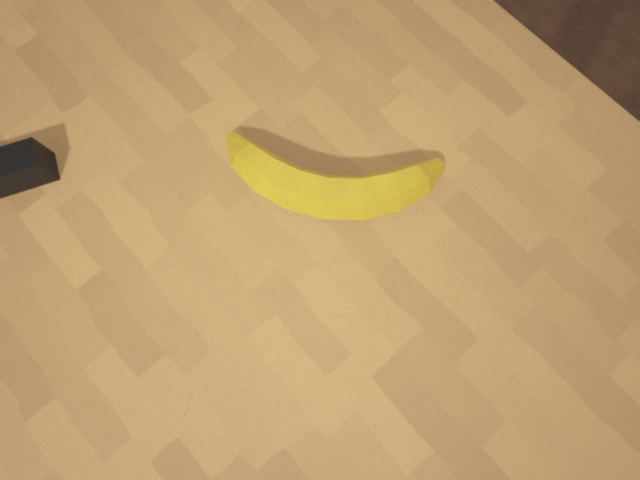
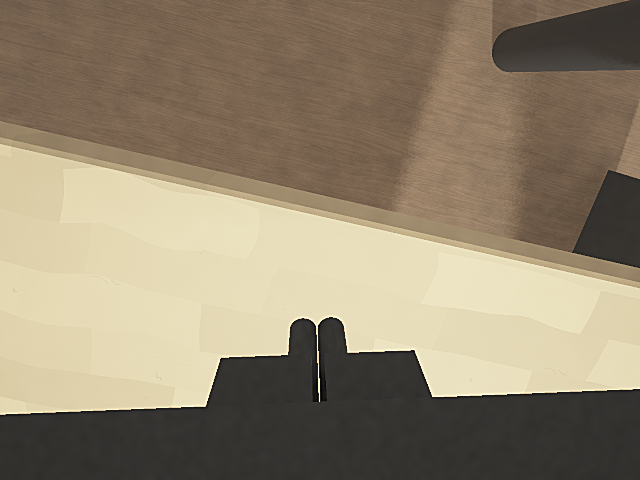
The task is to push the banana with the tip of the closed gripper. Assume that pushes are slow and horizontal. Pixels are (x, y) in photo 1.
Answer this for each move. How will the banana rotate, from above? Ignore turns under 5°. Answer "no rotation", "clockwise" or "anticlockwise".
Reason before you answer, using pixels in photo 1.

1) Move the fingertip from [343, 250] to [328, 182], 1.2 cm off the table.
Center of mass: [329, 184]
The line of the push goes through the center of mass.
That leaves almost no lever to turn it.
Answer: no rotation
